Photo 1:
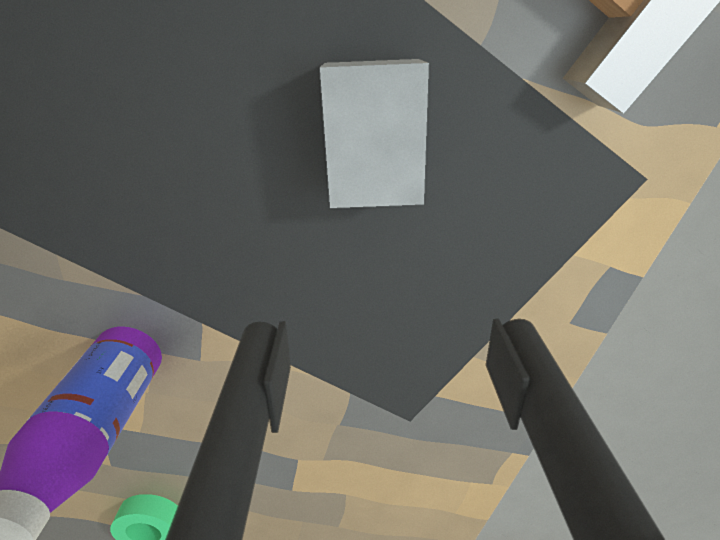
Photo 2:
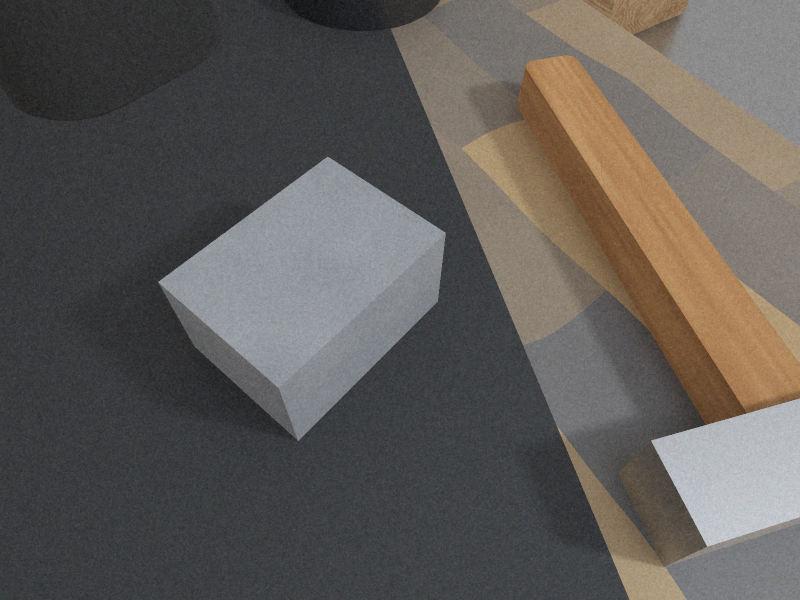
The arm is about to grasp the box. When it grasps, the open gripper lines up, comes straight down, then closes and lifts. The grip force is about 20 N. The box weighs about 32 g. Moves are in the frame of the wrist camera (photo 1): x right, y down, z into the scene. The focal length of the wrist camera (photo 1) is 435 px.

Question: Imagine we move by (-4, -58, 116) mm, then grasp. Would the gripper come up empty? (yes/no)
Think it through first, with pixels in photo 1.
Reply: Open fingertips: (314, 214) and (425, 213)
Their height above the table: 13 mm
Way in: clear.
Between the pads: nothing. They close 3 mm to the side of it.
Answer: yes

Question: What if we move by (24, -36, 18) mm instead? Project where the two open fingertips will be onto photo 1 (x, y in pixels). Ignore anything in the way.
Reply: (362, 239) and (539, 237)

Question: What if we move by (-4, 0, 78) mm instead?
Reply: (305, 318) and (435, 316)

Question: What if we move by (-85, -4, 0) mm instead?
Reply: (29, 331) and (230, 329)

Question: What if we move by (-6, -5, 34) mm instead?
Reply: (287, 319) and (449, 317)

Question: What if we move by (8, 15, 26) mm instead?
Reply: (319, 370) and (488, 368)

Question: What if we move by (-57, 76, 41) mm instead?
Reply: (169, 508) and (325, 505)

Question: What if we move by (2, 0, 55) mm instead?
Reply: (312, 323) and (457, 322)
